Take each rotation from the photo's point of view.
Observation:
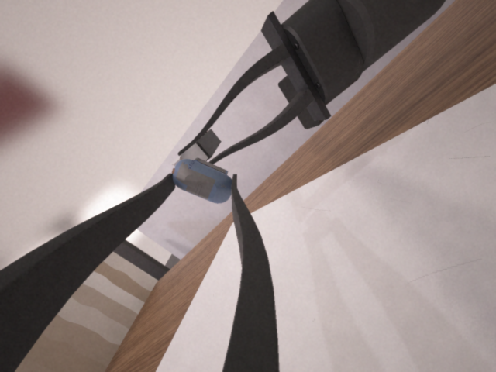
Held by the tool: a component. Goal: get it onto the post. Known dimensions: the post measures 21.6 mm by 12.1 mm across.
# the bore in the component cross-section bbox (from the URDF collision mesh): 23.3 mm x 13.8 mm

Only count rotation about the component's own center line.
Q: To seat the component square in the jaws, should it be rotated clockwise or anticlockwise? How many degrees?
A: Anticlockwise, 24 degrees
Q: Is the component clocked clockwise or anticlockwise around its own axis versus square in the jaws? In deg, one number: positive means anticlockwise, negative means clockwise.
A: -24
